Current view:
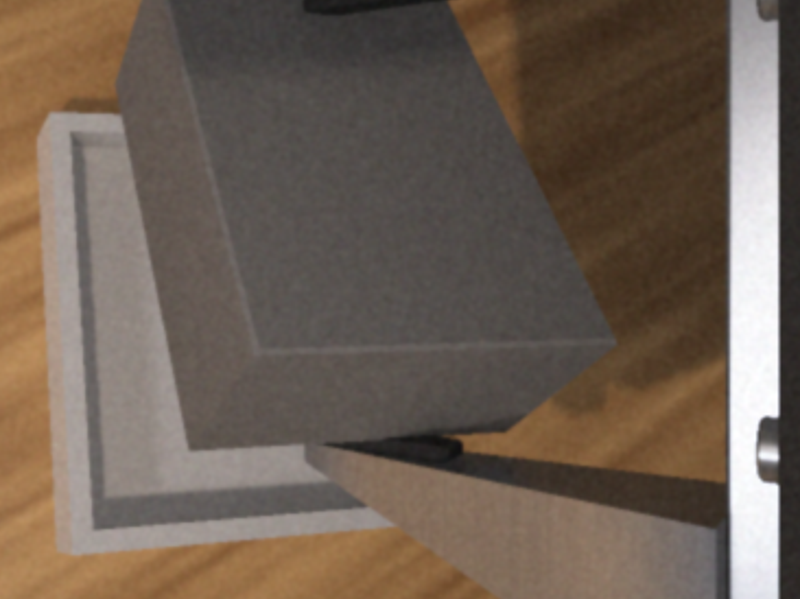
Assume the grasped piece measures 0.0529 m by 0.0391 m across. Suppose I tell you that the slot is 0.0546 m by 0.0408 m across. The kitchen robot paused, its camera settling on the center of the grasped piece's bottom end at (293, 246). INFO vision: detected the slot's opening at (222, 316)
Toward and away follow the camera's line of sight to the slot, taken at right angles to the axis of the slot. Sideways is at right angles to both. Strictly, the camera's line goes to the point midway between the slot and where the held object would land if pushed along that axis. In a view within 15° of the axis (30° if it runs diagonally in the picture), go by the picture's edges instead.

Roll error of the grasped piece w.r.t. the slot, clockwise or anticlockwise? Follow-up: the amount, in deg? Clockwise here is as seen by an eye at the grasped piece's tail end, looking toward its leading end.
0°
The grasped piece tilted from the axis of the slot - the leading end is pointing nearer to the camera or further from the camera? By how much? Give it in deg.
nearer, 10°
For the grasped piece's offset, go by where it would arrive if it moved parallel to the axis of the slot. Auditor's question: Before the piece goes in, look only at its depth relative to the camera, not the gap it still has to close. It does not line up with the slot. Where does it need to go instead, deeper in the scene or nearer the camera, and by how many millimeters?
Nearer the camera, 6 mm
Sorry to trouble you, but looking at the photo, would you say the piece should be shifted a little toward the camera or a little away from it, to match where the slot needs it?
toward
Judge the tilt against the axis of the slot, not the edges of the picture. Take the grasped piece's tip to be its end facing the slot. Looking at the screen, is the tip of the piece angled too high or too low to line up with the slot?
Too low
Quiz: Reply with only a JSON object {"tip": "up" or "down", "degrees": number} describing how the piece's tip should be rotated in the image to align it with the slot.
{"tip": "up", "degrees": 18}
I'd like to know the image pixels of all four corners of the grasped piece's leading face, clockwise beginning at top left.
(117, 88), (368, 100), (499, 430), (190, 448)
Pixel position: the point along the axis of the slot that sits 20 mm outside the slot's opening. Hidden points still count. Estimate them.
(278, 287)
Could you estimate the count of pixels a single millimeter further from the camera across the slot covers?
6.5
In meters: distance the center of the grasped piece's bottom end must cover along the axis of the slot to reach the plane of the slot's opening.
0.018 m
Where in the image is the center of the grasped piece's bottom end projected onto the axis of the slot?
(272, 290)
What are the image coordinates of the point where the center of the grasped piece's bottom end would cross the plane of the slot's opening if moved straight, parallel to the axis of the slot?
(242, 277)
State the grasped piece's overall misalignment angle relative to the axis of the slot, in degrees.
20°
